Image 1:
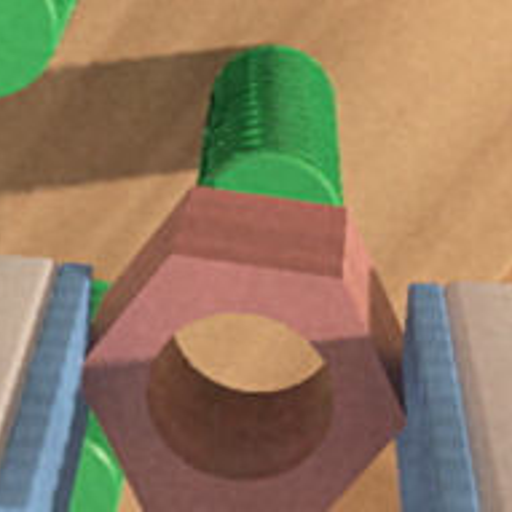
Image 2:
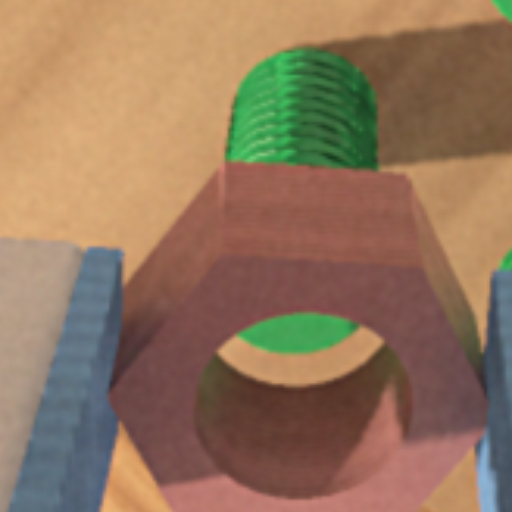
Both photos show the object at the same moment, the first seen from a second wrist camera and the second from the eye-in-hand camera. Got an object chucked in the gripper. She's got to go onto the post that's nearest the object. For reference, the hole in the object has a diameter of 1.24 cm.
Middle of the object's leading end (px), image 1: (254, 315)
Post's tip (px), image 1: (267, 224)
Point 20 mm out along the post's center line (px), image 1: (260, 375)
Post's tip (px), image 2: (292, 284)
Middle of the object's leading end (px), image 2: (298, 300)
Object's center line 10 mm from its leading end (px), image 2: (303, 406)
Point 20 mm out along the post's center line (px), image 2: (276, 494)
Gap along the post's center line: 7.0 mm
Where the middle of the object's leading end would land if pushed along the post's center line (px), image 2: (303, 237)
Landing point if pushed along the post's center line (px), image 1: (257, 266)
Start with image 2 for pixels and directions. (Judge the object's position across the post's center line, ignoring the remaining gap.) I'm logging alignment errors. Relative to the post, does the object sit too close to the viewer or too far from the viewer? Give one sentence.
It sits too close to the viewer.
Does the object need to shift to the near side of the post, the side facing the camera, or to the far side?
far
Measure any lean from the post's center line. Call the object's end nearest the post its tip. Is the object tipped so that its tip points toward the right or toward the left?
Its tip points toward the left.
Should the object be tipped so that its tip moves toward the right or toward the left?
Its tip should move toward the right.
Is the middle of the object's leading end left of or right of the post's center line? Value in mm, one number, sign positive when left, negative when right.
-0.5
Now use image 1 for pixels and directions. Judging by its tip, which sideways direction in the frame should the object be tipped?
Left
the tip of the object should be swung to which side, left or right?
left
